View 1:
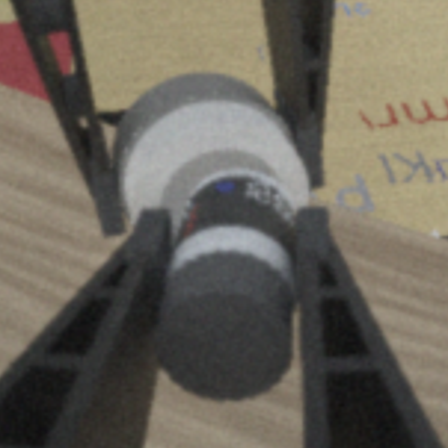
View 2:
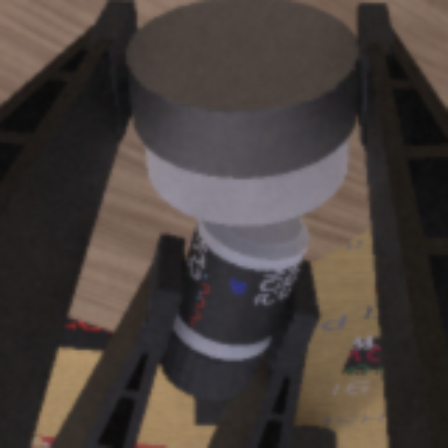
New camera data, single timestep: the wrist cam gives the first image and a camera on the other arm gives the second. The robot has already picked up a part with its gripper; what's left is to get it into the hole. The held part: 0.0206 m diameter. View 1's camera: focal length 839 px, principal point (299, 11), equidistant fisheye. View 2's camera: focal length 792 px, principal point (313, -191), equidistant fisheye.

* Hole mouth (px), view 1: (222, 205)
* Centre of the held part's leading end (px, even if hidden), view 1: (241, 215)
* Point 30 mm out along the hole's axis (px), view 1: (262, 292)
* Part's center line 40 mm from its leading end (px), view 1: (224, 337)
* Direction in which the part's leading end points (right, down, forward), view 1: [0.00, -0.21, 0.98]
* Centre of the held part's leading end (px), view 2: (258, 216)
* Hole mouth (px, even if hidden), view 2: (247, 160)
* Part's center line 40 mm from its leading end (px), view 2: (208, 358)
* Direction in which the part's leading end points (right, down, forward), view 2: [0.28, -0.96, -0.08]
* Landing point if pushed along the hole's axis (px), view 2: (256, 172)
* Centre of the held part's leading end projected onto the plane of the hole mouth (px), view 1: (228, 188)
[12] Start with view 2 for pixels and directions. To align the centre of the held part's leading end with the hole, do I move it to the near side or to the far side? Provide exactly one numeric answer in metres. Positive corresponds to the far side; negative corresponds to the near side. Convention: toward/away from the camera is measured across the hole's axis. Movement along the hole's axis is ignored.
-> +0.0036
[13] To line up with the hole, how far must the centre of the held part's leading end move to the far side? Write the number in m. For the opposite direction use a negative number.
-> +0.0036
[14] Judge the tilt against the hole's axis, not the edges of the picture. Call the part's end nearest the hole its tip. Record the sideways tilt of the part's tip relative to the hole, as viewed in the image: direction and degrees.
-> Right, 17°
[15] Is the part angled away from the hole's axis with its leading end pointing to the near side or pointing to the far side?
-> Far side
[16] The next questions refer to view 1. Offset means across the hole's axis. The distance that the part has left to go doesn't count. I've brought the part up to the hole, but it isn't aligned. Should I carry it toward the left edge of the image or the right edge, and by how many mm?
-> The left edge, 2.5 mm
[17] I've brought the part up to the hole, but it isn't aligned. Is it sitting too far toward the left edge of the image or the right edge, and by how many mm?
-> The right edge, 2.5 mm
